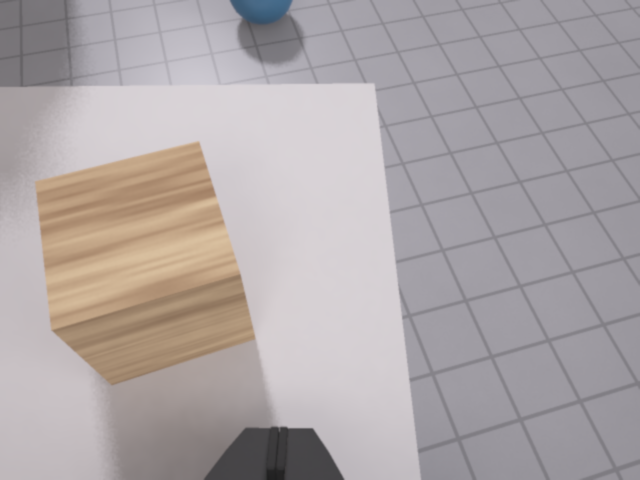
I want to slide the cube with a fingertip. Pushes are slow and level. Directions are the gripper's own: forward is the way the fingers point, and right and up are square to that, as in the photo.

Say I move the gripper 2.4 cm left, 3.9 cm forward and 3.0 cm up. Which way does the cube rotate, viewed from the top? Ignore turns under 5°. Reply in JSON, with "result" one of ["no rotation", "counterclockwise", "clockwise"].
{"result": "counterclockwise"}

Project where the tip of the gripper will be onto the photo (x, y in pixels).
(211, 291)

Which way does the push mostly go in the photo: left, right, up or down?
up

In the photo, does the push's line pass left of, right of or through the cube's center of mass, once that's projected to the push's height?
Right of it

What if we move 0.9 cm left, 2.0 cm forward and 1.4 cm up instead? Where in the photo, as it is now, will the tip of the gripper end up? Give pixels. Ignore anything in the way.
(252, 364)
